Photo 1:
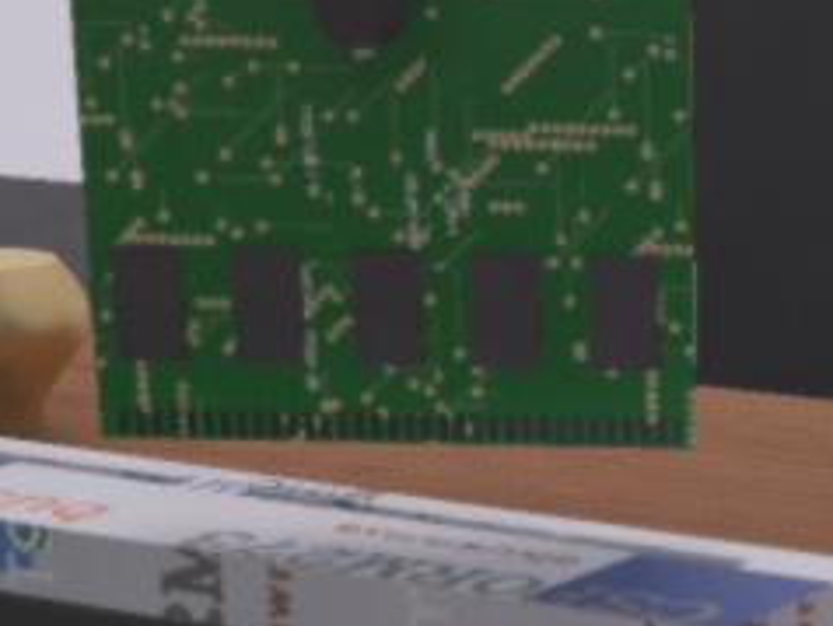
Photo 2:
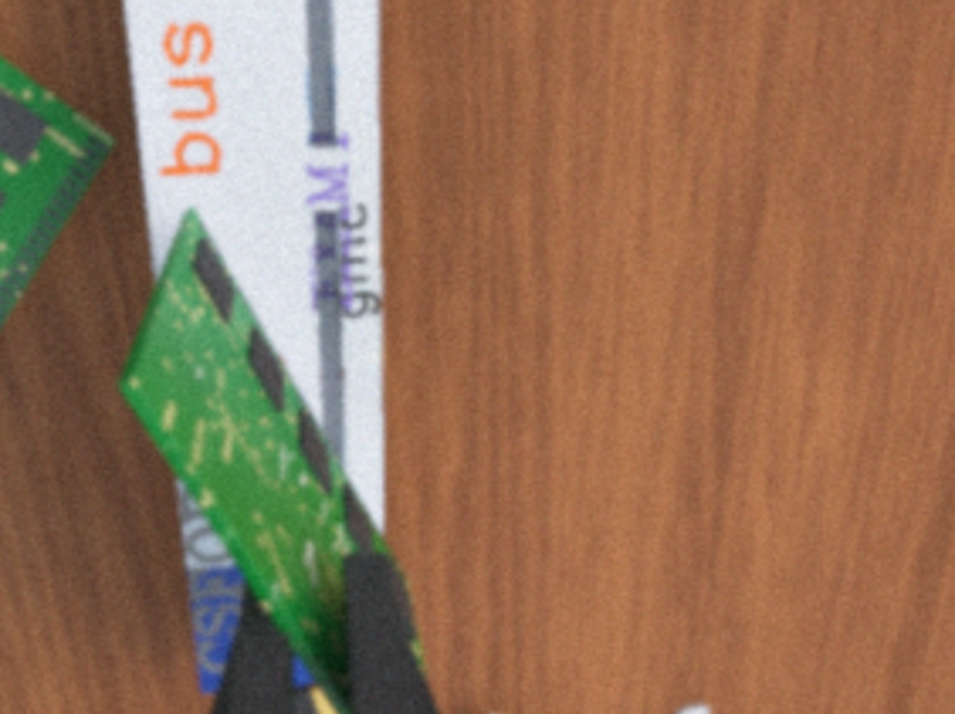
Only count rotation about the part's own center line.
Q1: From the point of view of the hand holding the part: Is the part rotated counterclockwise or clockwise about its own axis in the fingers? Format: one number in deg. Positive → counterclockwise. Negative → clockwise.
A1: 25.9
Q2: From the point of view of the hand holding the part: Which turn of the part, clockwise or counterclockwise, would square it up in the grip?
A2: Clockwise
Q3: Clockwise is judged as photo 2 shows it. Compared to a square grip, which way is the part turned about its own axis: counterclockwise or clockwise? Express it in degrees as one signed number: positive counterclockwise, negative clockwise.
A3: 25.9
